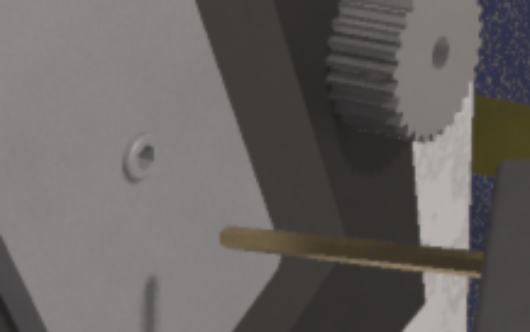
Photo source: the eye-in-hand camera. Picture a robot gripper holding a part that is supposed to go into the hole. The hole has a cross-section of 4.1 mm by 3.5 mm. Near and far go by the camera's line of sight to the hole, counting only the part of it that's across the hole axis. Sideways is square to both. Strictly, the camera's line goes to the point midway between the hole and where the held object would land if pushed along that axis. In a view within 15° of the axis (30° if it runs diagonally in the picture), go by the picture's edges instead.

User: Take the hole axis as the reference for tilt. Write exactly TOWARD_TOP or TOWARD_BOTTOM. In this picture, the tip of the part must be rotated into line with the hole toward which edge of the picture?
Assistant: TOWARD_TOP
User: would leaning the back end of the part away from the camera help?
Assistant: yes
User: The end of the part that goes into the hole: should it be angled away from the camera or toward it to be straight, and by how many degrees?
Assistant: Toward the camera, 16°
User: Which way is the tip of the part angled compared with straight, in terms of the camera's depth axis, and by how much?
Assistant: Away from the camera, 16°
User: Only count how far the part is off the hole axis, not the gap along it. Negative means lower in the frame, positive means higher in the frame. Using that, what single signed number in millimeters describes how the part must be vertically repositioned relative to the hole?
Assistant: +8.2 mm
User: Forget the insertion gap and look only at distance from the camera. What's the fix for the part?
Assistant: Move it toward the camera.
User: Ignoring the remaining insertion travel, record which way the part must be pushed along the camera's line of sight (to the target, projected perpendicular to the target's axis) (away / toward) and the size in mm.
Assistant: Toward, 4.8 mm
